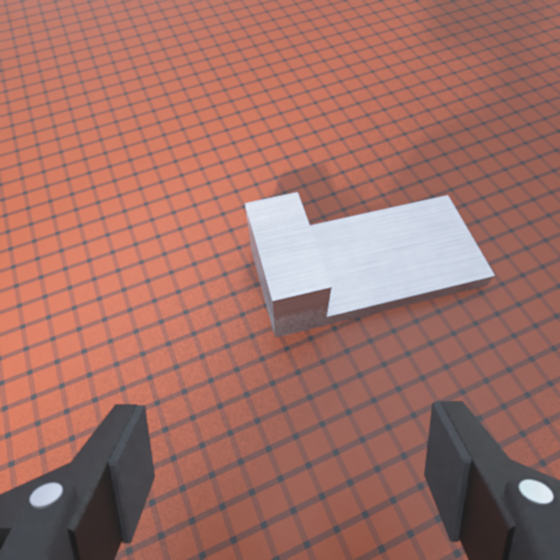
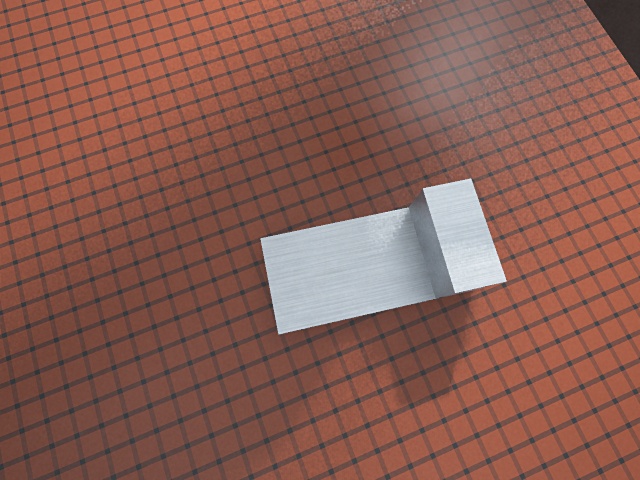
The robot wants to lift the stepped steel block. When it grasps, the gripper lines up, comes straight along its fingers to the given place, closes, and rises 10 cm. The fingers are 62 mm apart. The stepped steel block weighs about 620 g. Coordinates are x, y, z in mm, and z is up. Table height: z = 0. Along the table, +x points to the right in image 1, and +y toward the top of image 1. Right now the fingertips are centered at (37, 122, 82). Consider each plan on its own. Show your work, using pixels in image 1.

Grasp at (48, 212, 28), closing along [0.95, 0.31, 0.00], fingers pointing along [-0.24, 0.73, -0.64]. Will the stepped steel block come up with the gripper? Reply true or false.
Open fingertips: (244, 264) and (379, 225)
Their height above the table: 28 mm
Way in: clear.
The fingers overlap it by 24 mm from their tips.
Width at the pads: 23 mm
Once gripped, the pads press on it head-on.
Weight: about 620 g
Center of mass: (337, 261)
The pads can hold that.
Answer: true

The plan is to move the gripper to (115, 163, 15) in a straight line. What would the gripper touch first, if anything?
Path of the gripper's tip: (288, 440) to (486, 362)
Height above the table: 82 mm to 15 mm
Nothing is in the way.
Answer: Nothing

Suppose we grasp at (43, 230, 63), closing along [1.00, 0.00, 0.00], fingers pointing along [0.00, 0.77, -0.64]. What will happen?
Open fingertips: (220, 154) and (382, 152)
Their height above the table: 63 mm
Way in: clear.
Between the pads: nothing. They close 25 mm to the side of it.
Answer: The fingers miss it, and close on air.

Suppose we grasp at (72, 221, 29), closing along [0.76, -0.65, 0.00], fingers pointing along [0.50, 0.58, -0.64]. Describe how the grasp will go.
Open fingertips: (311, 191) and (428, 264)
Their height above the table: 29 mm
Way in: a finger hits the stepped steel block at (265, 205).
Answer: A finger hits the stepped steel block on the way in.

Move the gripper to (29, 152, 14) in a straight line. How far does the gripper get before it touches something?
Path of the gripper's tip: (288, 440) to (268, 393)
Height above the table: 82 mm to 14 mm
Nothing is in the way.
Answer: All the way

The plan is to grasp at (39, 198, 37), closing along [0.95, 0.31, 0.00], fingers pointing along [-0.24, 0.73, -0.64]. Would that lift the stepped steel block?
Open fingertips: (217, 283) and (365, 240)
Their height above the table: 37 mm
Way in: clear.
The fingers overlap it by 10 mm from their tips.
Width at the pads: 24 mm
Once gripped, the pads press on it about 5° from head-on.
Weight: about 620 g
Center of mass: (337, 261)
The pads can hold that.
Answer: Yes.
